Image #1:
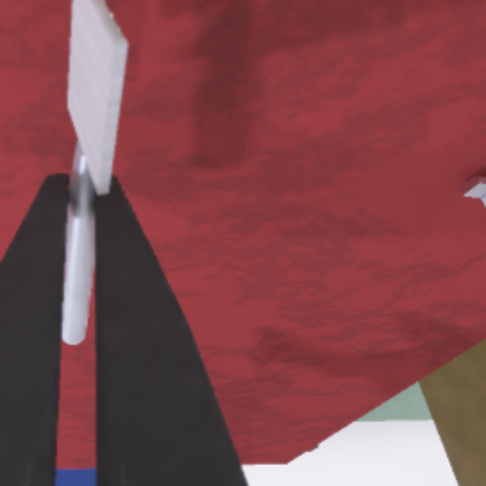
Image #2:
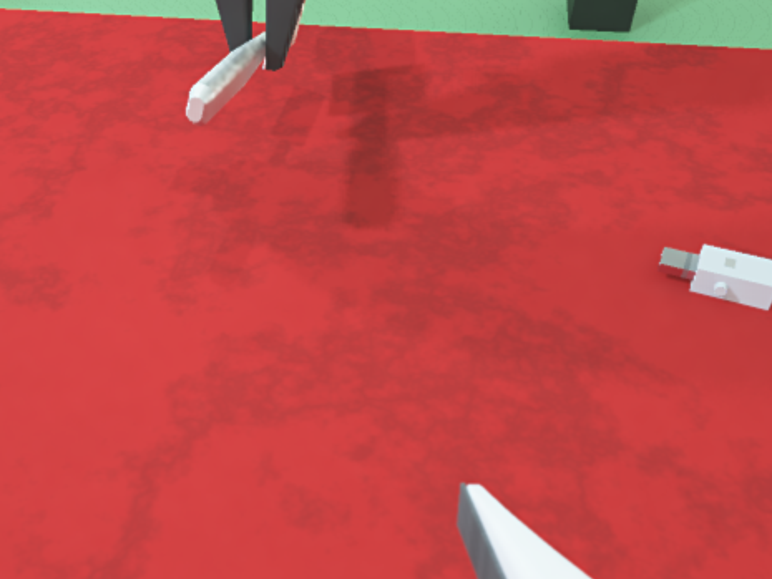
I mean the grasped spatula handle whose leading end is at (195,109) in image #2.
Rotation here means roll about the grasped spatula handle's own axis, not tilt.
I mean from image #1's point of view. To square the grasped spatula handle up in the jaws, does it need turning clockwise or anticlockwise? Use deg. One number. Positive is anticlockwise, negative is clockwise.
-14.6

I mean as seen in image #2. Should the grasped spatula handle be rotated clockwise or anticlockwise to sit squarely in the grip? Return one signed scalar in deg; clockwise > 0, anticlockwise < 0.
-14.6

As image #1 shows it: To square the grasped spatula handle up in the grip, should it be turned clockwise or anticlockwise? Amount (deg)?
Clockwise, 14.6°

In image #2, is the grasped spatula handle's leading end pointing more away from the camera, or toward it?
Toward

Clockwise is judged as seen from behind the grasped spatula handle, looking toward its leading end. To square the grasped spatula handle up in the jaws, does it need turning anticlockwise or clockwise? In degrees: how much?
Clockwise, 14.6°
